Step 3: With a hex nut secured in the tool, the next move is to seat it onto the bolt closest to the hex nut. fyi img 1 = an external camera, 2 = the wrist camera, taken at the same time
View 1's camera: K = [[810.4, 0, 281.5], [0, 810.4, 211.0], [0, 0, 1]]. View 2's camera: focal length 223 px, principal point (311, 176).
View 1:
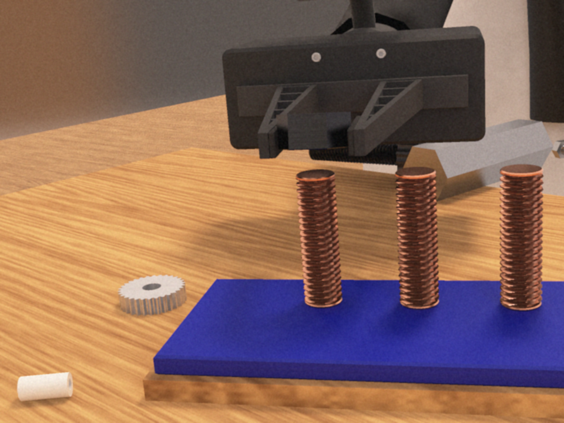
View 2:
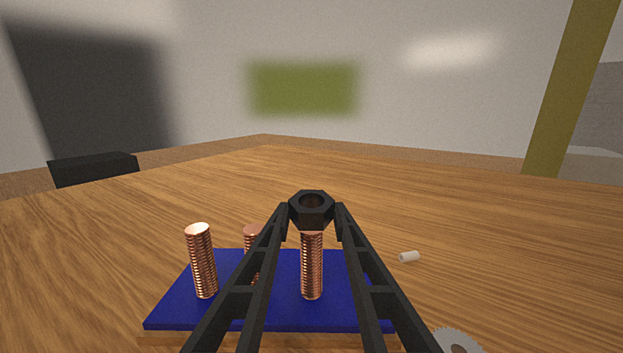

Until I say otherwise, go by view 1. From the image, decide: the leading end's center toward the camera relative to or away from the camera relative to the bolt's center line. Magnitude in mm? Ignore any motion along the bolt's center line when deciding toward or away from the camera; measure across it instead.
away, 2 mm

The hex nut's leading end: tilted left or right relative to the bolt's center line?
left

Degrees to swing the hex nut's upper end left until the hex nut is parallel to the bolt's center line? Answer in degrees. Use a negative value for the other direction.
1.6
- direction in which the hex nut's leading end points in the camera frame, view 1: [0.04, 0.99, 0.11]

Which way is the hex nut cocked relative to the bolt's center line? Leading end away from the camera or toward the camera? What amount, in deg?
toward, 9.5 degrees

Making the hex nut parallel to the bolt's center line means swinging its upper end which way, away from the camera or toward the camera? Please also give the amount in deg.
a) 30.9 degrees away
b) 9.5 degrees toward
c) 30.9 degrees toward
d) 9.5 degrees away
b
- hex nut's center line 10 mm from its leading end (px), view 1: (313, 122)
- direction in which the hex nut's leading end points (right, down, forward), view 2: [0.00, 0.88, 0.47]
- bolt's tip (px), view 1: (315, 173)
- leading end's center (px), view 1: (314, 148)
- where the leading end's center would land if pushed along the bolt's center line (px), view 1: (315, 172)
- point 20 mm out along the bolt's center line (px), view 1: (311, 123)
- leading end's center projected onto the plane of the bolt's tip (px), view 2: (311, 230)
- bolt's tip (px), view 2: (311, 228)
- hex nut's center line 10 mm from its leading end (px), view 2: (311, 205)
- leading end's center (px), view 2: (311, 217)
